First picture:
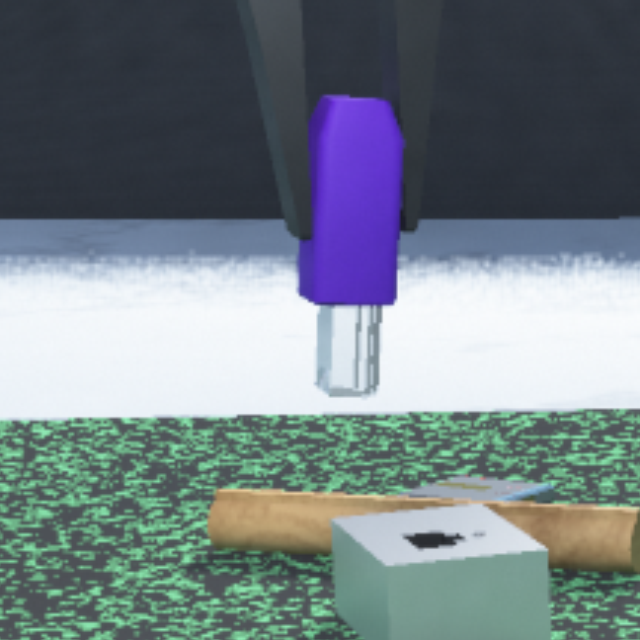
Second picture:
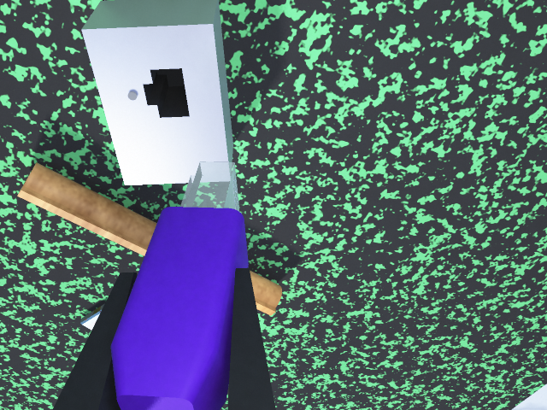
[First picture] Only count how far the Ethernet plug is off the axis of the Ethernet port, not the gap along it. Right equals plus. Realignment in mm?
13.2 mm
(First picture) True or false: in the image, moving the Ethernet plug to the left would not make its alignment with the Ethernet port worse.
False
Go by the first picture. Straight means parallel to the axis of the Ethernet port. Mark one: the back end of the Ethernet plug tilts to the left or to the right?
right
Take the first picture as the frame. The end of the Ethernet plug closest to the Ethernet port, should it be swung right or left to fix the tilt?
It should be swung right.
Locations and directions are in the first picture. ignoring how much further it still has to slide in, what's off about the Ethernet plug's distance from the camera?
it's too far
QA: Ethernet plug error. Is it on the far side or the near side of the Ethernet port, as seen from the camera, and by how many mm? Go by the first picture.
Far side, 4.2 mm
